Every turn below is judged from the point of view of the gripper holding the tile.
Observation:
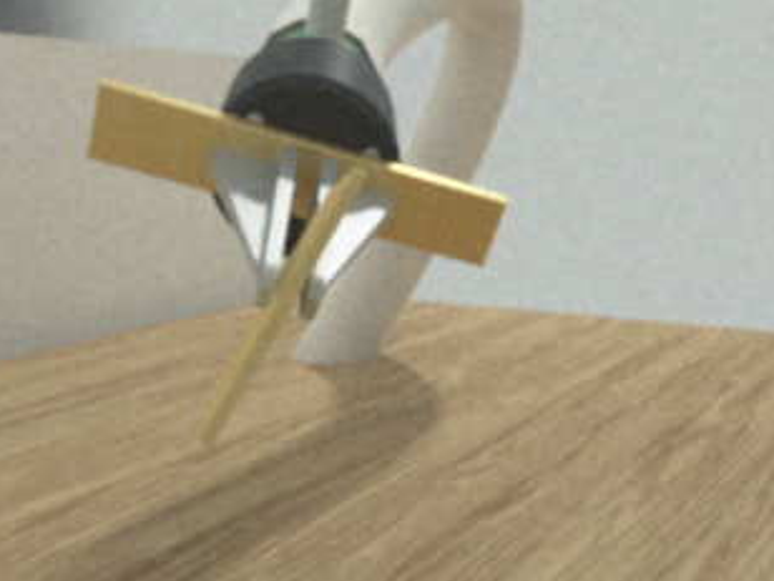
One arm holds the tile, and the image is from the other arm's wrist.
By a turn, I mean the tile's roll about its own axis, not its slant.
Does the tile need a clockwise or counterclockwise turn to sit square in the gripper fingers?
clockwise
